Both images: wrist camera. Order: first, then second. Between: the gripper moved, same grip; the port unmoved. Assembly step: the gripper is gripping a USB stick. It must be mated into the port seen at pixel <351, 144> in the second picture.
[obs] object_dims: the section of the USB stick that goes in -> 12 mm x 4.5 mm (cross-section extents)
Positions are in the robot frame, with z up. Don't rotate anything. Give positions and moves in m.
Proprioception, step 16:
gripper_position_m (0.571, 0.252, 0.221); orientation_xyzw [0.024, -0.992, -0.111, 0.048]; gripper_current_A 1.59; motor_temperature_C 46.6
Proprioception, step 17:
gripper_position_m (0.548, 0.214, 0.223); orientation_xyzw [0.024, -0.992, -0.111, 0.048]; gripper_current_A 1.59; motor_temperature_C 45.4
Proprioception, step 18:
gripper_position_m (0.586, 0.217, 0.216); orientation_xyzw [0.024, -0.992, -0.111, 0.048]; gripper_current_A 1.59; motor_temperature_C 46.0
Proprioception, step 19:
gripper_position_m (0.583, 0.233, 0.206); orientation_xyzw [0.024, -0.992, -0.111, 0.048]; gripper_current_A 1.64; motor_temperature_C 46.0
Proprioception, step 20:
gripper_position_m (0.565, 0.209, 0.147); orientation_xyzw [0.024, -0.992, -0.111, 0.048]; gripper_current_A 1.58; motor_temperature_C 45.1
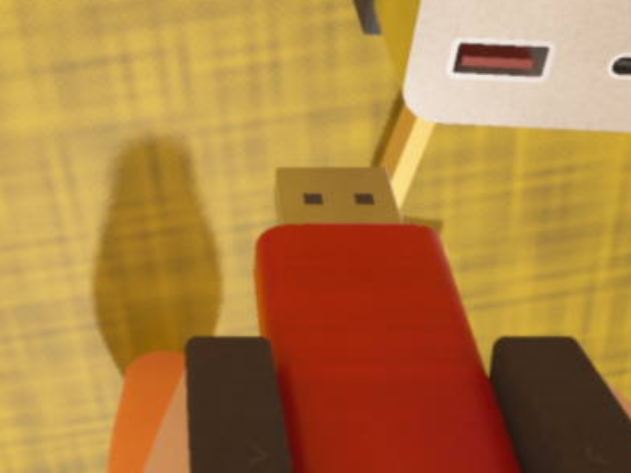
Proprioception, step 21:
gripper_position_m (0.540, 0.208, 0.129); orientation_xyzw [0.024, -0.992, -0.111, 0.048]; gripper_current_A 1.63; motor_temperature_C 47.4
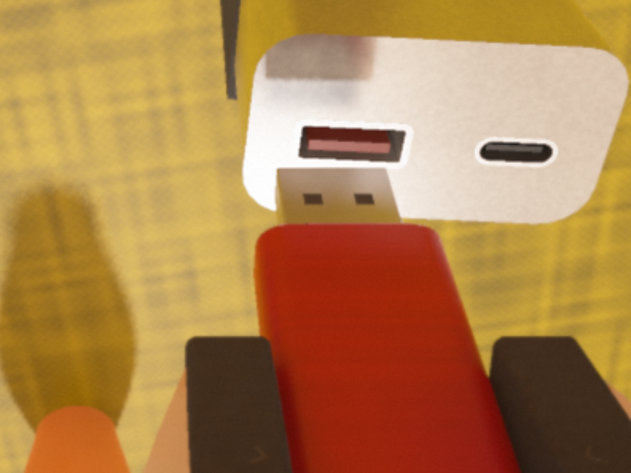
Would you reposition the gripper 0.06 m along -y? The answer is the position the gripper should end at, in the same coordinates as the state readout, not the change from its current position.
(0.540, 0.148, 0.129)
